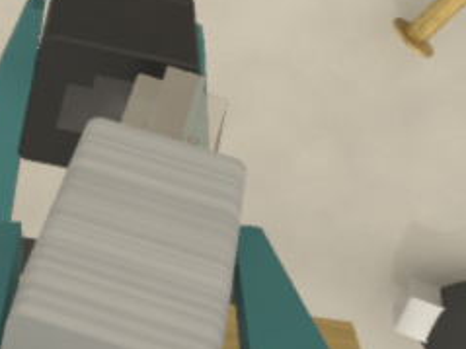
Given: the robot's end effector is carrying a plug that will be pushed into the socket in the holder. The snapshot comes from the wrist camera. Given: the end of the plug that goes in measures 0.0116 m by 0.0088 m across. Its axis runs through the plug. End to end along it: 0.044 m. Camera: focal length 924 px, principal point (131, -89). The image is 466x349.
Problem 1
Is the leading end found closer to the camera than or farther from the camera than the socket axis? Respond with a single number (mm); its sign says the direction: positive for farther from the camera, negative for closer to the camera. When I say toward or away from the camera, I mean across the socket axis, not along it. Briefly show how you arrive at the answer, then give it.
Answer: Leading end at (177, 107), socket at (107, 115)
Gap along the axis ≈ 3.7 mm
Pushed straight in, it lands at (176, 90)
Its miss has a component of 26.0 px closer to the camera
Scale that way ≈ 6.35 px/mm
Offset = 26.0 / 6.35 = 4.1 mm
=> -4.1

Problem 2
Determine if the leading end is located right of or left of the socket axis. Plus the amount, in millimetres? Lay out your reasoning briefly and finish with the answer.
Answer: Leading end at (177, 107), socket at (107, 115)
Gap along the axis ≈ 3.7 mm
Pushed straight in, it lands at (176, 90)
Its miss has a component of 69.3 px right
Scale that way ≈ 7.6 px/mm
Offset = 69.3 / 7.6 = 9.1 mm
=> 9.1 mm right

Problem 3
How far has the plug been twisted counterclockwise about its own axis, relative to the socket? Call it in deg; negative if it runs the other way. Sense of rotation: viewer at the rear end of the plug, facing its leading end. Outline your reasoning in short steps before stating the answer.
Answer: Across its leading end, its midline runs from (133, 94) to (221, 120)
Matched to the socket, that would run from (134, 93) to (221, 121)
So it's rolled about 2° counterclockwise
=> 2

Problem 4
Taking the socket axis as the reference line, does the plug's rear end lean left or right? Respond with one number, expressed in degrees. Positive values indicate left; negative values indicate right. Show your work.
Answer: Leading end at (177, 107)
30 mm back along its center line: (131, 272)
If it were straight, that would be at (186, 289)
The difference has a component of 54.9 px left
At about 10.3 px/mm, that's 54.9 / 10.3 = 5.3 mm
Its rear end leans asin(5.3 / 30) = 10° that way, so its leading end points right
=> 10

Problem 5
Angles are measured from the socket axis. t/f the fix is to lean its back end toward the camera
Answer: false

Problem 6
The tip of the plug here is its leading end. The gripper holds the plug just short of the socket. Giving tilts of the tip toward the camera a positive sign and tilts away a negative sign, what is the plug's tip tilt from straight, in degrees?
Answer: -3°
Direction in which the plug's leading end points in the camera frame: [0.20, -0.34, 0.92]
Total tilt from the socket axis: 11°
